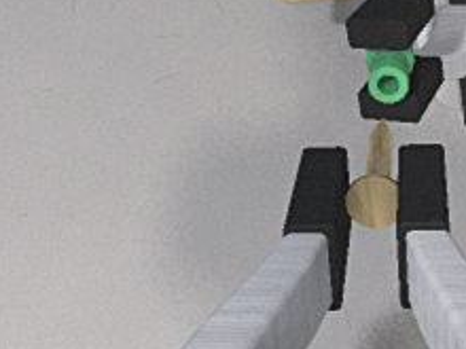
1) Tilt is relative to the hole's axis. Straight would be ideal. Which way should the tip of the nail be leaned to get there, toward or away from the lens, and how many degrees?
Toward the lens, 3°
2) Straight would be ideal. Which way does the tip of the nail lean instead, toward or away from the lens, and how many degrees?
Away from the lens, 3°
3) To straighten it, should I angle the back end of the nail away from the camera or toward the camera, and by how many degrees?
Away from the camera, 3 degrees
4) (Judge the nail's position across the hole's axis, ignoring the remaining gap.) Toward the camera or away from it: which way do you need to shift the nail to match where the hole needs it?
Away
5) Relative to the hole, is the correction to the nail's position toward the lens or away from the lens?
Away from the lens
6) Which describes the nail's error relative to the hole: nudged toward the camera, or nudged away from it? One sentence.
It's nudged toward the camera.
